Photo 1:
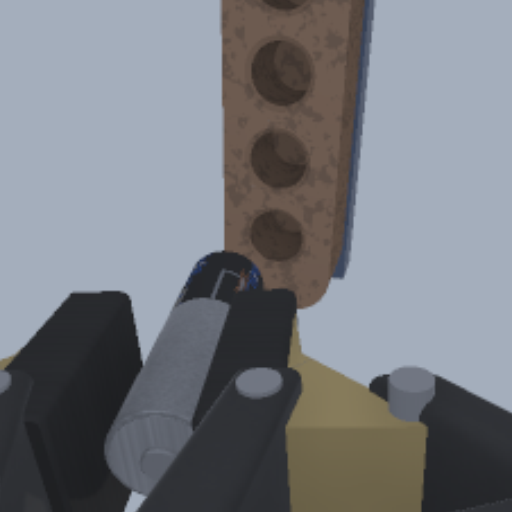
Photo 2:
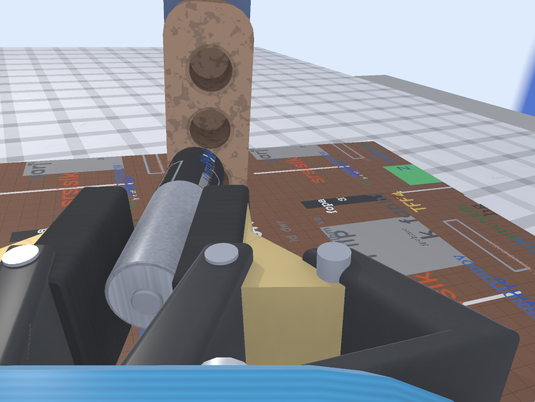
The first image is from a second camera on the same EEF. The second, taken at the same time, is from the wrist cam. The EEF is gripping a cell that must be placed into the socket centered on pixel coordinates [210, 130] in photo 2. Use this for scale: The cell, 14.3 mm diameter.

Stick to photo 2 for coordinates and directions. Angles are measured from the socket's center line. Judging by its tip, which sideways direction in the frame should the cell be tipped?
Left

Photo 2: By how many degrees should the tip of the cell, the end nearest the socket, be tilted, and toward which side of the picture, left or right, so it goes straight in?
9.2° to the left

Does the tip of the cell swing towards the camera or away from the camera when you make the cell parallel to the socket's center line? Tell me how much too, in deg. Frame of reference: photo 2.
away, 1.4°

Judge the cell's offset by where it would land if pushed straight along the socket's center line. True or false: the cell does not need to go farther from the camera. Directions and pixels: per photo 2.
False

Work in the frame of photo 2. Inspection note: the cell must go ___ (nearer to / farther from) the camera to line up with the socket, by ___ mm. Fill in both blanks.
Farther from, 7.7 mm
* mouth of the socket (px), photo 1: [277, 162]
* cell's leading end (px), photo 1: [227, 284]
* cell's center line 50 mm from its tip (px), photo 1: [162, 459]
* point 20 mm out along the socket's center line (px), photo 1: [257, 183]
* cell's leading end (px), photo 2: [197, 172]
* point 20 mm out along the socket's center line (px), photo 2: [211, 148]
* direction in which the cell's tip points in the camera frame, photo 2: [0.02, -0.47, 0.88]
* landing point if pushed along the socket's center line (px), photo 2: [197, 111]
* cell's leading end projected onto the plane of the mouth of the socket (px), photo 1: [294, 190]

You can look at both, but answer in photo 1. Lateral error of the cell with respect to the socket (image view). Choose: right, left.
Right

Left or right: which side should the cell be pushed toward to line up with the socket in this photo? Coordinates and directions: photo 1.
left

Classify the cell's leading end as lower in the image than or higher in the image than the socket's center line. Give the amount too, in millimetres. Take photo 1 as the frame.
lower, 7.8 mm

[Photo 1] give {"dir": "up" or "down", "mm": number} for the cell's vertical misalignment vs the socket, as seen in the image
{"dir": "down", "mm": 7.8}
